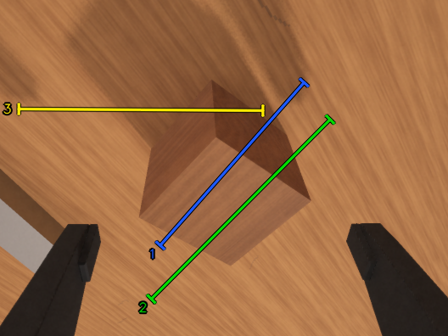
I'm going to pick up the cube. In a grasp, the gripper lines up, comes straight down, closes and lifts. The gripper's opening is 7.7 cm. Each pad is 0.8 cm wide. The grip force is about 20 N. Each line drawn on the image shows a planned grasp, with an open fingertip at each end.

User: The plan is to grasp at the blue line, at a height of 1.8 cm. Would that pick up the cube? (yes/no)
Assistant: yes
